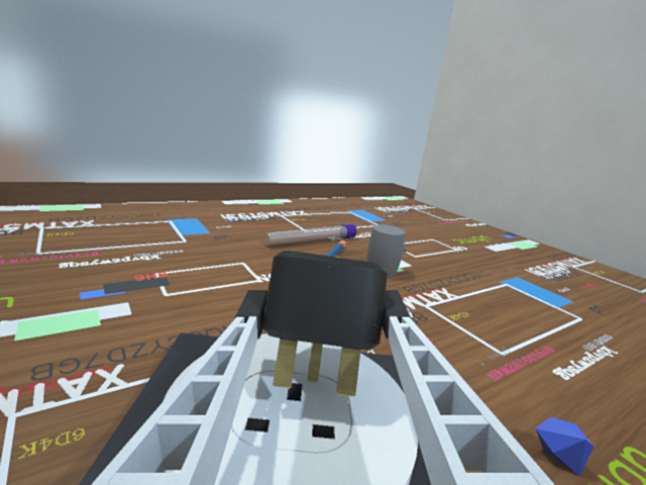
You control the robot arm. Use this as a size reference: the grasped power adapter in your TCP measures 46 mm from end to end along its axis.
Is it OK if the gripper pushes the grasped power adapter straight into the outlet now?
Not yet. Swing the grasped power adapter's tail end 29° toward the camera, pivoting on its tip. Shift the grasped power adapter 6.1 mm left and 6.1 mm toward the camera. Then guide it straight in.
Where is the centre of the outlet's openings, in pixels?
(293, 406)
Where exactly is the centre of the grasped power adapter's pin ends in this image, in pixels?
(312, 384)
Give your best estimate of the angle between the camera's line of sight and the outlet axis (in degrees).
46°
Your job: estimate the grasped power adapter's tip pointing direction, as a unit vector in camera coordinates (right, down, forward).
[-0.14, 0.98, -0.17]
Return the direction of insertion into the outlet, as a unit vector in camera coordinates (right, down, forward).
[-0.12, 0.94, 0.33]
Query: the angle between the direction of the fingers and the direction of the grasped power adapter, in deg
116°
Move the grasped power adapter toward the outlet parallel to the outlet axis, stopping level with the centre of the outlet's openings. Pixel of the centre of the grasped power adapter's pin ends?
(311, 396)
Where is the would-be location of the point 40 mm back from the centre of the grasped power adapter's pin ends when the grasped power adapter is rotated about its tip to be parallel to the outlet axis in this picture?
(326, 286)
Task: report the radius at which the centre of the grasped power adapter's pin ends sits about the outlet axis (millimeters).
8.6 mm
